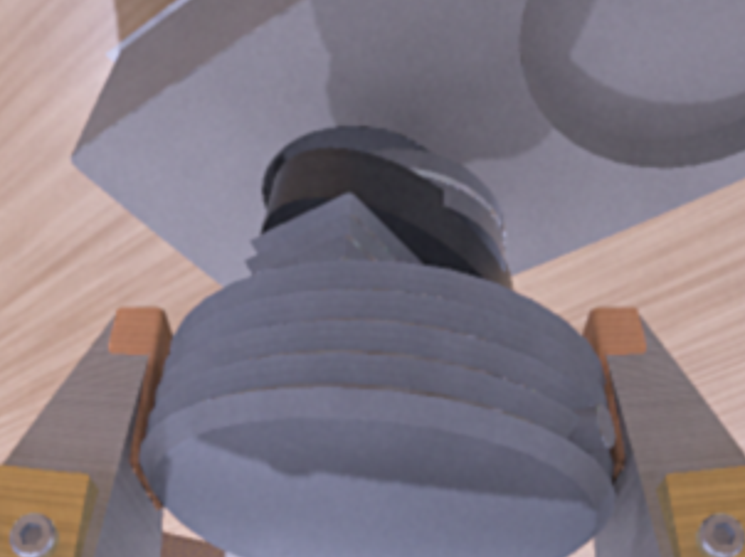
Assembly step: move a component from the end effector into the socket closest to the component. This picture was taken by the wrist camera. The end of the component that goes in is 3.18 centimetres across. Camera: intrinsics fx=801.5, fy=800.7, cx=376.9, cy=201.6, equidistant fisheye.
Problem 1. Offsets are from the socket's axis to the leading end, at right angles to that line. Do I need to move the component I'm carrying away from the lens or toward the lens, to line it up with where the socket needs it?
I need to move it away from the lens.
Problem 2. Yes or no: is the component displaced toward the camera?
Yes
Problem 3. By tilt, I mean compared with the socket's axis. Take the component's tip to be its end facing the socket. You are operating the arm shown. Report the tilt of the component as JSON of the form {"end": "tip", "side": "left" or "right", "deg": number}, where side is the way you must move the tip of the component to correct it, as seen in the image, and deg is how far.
{"end": "tip", "side": "left", "deg": 3}
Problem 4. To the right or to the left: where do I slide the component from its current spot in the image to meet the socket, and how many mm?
To the left, 7.9 mm
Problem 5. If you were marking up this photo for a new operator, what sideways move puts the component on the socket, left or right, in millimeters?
Left, 7.9 mm
